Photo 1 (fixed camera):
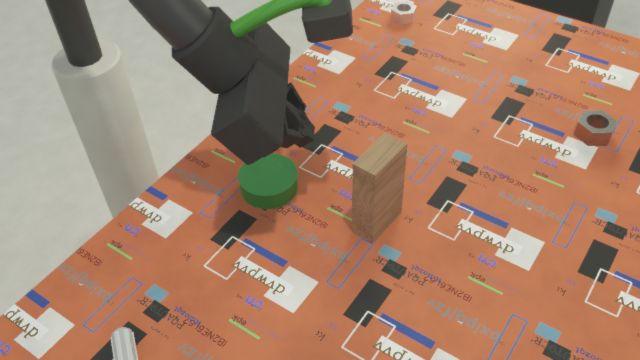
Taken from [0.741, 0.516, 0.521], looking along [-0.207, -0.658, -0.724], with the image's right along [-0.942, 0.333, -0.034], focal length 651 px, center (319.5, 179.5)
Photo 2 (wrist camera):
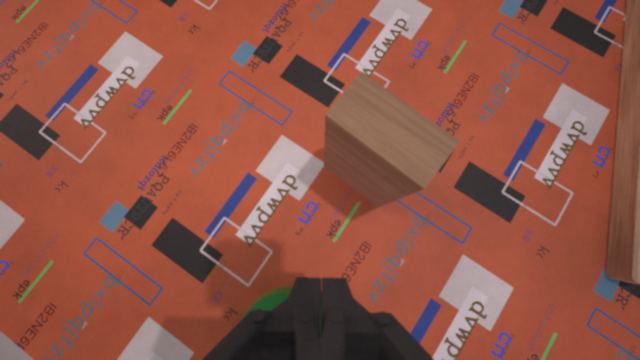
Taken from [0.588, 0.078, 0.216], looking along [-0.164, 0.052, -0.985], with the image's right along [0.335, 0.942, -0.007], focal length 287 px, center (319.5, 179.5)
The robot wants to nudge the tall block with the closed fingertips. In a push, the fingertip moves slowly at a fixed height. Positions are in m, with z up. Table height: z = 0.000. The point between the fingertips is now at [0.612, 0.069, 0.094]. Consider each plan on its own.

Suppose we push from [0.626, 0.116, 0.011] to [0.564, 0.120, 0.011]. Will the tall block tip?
No

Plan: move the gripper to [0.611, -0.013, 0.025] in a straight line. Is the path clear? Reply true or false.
true

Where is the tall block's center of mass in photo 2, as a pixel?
[371, 157]

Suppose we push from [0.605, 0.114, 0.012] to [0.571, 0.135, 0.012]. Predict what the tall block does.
It slides, and turns counterclockwise by about 30° (seen from above).

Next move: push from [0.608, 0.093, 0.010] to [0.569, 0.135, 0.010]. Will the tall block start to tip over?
No
